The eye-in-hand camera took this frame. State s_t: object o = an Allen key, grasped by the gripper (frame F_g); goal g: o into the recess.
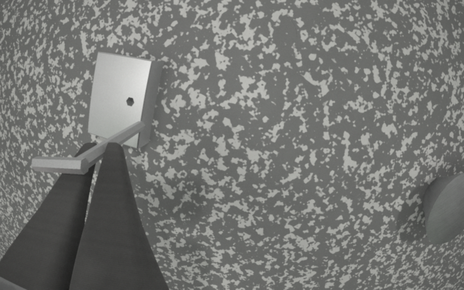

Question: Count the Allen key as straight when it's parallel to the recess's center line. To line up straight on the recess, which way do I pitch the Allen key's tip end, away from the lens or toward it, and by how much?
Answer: Toward the lens, 6°
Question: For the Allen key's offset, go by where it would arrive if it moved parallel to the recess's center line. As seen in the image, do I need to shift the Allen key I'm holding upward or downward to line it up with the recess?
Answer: upward
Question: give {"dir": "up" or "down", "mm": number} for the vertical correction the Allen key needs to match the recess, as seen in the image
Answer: {"dir": "up", "mm": 14}
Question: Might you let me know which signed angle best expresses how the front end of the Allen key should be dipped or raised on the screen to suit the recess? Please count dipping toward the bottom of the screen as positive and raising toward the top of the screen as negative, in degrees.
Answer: +3°
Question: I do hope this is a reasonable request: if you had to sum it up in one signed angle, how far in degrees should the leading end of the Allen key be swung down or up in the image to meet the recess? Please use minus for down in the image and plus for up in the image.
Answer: -3°
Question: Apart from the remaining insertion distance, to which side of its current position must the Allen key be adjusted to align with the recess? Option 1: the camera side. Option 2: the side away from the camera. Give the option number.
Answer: 2
